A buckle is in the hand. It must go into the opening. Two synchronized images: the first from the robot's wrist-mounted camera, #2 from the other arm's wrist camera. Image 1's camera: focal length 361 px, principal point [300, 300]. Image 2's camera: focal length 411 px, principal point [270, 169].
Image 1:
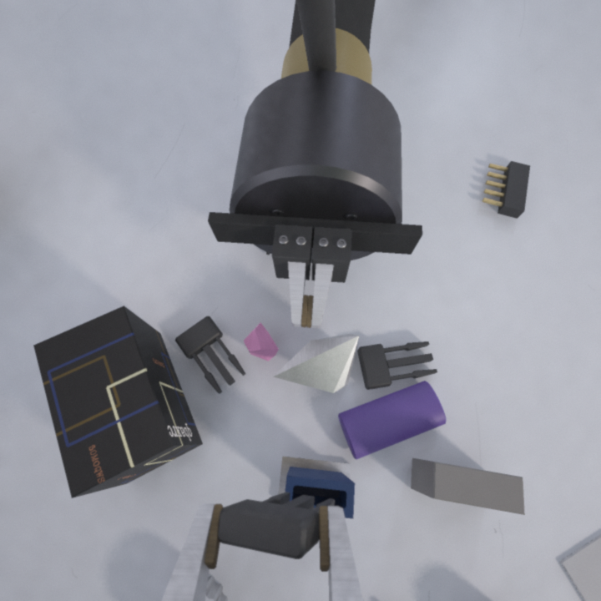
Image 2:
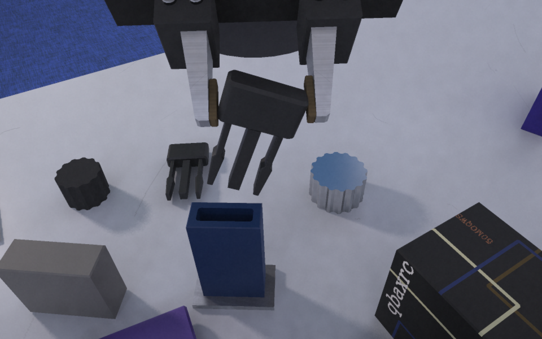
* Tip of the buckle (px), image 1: [308, 504]
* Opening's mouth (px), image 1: [319, 496]
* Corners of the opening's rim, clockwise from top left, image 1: [293, 484], [347, 491], [346, 509], [291, 502]
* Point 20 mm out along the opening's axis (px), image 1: [322, 505]
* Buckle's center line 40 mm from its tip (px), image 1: [262, 530]
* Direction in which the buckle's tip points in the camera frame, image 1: [0.32, 0.33, 0.89]
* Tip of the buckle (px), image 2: [233, 184]
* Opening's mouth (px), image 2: [224, 214]
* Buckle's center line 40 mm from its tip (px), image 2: [267, 92]
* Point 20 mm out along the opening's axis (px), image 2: [219, 177]
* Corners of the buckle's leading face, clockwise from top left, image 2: [208, 172], [259, 184], [258, 196], [206, 183]
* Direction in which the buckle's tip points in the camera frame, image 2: [-0.31, 0.70, 0.64]
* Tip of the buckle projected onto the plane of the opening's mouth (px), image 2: [237, 213]
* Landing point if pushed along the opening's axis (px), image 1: [307, 497]
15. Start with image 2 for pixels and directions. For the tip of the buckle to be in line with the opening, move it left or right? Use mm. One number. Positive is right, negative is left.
-5
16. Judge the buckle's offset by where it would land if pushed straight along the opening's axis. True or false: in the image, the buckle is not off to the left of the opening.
True
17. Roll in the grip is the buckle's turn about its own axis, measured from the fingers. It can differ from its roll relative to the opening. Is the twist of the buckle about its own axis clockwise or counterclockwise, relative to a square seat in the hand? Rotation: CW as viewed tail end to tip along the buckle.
Clockwise
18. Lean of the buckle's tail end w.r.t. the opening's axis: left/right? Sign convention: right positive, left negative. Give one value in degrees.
19
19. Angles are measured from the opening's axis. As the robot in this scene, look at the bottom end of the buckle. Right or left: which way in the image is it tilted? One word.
left
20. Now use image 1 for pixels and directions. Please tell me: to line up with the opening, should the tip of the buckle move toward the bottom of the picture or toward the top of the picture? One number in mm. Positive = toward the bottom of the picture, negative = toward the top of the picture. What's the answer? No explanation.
0
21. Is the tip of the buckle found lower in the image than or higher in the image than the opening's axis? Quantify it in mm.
0 mm
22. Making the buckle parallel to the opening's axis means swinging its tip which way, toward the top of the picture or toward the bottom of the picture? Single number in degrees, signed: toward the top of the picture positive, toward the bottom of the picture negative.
0
